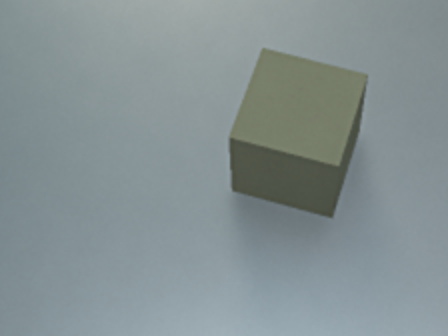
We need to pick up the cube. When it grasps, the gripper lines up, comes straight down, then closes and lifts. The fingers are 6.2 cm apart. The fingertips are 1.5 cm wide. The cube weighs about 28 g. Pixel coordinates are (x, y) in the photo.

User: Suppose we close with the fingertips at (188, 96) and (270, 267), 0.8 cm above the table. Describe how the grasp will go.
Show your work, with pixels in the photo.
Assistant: Way in: clear.
The fingers overlap it by 2.4 cm from their tips.
They meet a corner or a slope.
That's too steep for friction to hold.
Answer: It slips out as the fingers close.
